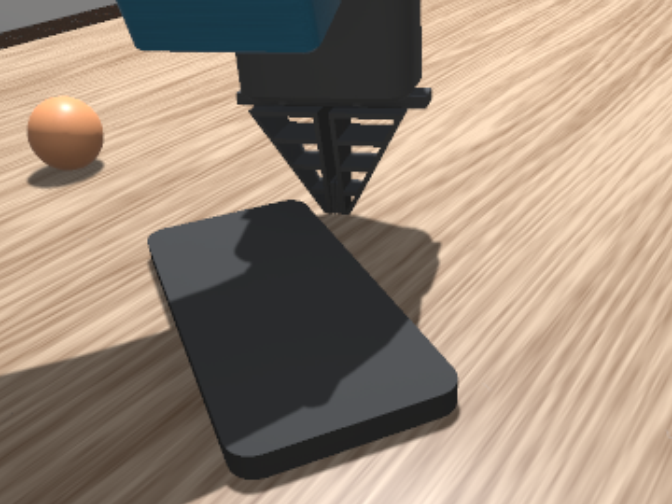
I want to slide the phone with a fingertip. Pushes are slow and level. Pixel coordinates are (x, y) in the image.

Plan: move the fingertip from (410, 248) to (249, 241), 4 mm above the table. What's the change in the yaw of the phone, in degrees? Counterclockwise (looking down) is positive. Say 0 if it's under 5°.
25
